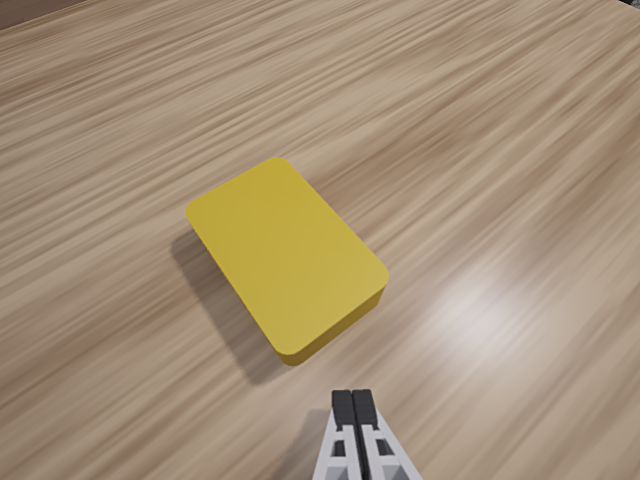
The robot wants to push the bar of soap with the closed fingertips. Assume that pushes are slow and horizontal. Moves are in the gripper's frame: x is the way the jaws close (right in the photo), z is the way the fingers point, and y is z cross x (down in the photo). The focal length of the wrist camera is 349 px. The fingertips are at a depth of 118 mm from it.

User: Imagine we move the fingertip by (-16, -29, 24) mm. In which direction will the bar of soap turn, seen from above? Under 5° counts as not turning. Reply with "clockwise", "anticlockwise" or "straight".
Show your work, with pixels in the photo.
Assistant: The push goes from (351, 404) to (304, 299).
In the photo, it goes mostly up.
The center of mass is at (284, 253).
The push's line passes through the center of mass.
Pushing up, through the center of mass, slides it with almost no turn.
Answer: straight

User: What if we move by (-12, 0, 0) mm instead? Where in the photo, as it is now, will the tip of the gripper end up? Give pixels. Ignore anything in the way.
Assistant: (314, 405)
